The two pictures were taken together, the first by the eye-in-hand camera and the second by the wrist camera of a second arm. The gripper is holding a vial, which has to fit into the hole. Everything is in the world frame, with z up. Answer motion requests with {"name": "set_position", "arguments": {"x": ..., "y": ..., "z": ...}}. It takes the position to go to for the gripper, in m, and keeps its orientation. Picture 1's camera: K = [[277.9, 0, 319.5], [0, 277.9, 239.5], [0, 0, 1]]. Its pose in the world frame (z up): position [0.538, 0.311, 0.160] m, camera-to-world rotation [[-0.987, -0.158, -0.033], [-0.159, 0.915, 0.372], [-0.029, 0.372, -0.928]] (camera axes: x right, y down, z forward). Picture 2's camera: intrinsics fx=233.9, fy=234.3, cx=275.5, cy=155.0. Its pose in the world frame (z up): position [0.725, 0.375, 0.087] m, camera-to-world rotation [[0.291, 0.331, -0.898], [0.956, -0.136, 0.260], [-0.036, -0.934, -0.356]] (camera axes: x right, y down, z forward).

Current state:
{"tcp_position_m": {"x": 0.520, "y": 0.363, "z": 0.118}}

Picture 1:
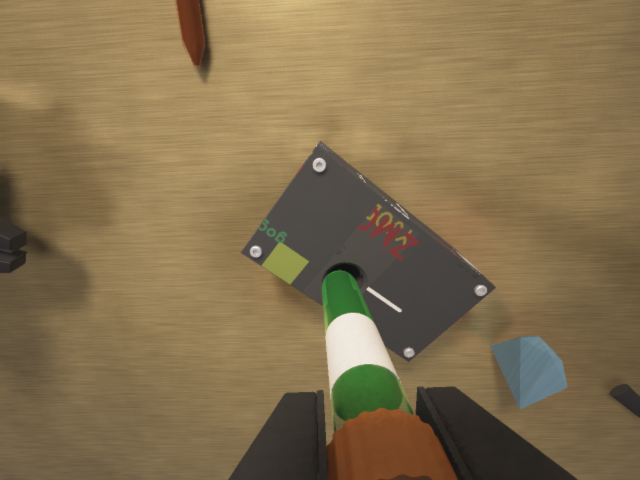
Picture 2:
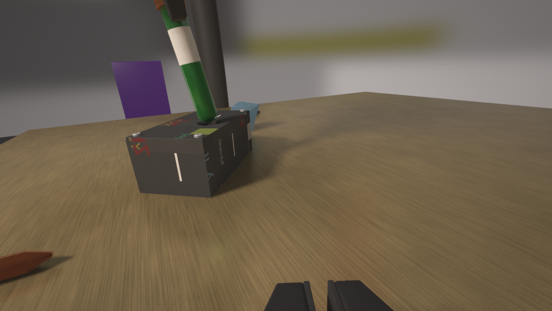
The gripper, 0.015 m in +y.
{"name": "set_position", "arguments": {"x": 0.520, "y": 0.378, "z": 0.118}}
